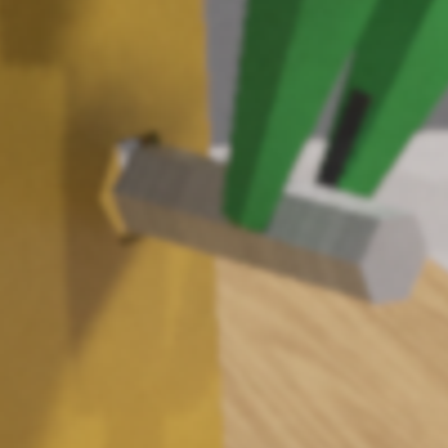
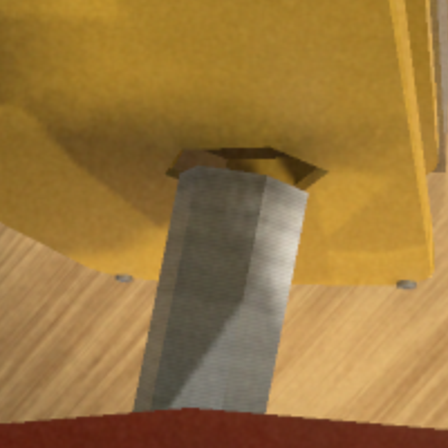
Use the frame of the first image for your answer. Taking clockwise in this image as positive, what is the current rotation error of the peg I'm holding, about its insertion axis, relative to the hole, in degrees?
+5°
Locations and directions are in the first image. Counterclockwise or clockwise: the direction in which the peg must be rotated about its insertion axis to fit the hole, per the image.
counterclockwise
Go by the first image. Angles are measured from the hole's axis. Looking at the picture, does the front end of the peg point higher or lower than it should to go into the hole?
higher
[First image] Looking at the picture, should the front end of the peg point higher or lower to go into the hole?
lower
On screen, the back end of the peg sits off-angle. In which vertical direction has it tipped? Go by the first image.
Down
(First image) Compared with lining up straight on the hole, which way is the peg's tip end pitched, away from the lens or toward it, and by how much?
Away from the lens, 7°
